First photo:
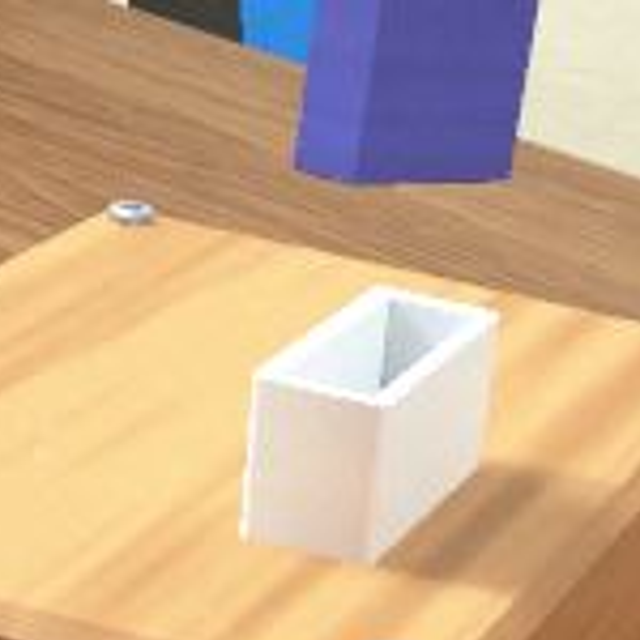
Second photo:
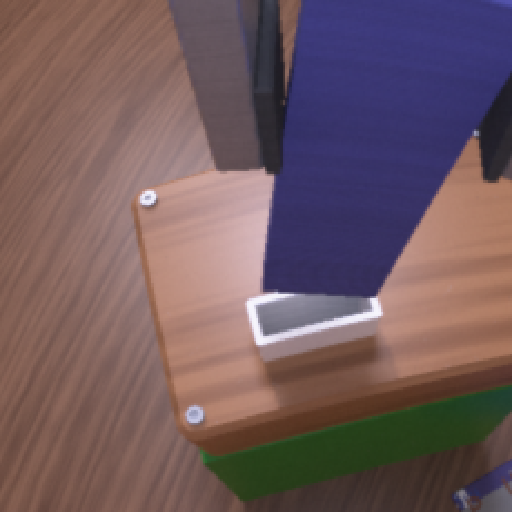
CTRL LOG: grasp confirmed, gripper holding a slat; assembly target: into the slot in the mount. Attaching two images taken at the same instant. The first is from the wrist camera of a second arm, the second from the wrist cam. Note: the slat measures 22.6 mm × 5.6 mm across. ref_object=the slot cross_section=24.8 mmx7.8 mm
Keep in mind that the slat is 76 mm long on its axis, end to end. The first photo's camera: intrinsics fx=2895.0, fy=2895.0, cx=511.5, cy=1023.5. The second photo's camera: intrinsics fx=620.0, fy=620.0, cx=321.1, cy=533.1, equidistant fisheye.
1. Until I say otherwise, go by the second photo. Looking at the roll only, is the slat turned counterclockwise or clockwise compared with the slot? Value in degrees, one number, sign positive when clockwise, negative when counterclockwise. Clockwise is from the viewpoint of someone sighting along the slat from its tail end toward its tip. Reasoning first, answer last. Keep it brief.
Across its tip, its midline runs from [261, 280] to [374, 286]
Matched to the slot, that would run from [263, 293] to [372, 274]
So it's rolled about 15° clockwise
So: +15
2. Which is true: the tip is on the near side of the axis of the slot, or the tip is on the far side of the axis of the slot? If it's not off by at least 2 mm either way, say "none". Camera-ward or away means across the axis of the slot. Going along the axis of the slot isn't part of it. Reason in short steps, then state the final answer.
The second photo: tip at [319, 282], slot at [313, 307]
The first photo: tip at [404, 176], slot at [381, 342]
Let g be the gap along the axis, d the offset away from the second photo's camera, and s the offset to the right in the second photo
s ≈ 1.2 mm
In the second photo it looks 4.9 mm out along the axis: 0.36 g + 0.93 d - 0.01 s = 4.9
In the first photo it looks 12.8 mm out along the axis: 0.95 g + 0.16 d + 0.26 s = 12.8
Solving: g = 13.1 mm, d = 0.2 mm
So: none
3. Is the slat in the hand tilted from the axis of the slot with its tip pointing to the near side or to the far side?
Near side
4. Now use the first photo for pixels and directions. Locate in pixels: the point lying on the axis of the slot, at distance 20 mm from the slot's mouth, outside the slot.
[408, 89]
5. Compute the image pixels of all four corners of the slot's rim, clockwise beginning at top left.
[278, 373], [389, 294], [476, 314], [373, 395]
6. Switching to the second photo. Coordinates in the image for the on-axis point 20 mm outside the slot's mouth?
[312, 270]
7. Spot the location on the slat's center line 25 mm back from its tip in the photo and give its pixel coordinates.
[340, 220]
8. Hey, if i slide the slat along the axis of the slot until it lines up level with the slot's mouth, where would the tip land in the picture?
[319, 306]
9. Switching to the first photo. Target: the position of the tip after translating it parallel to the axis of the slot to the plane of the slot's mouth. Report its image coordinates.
[387, 338]
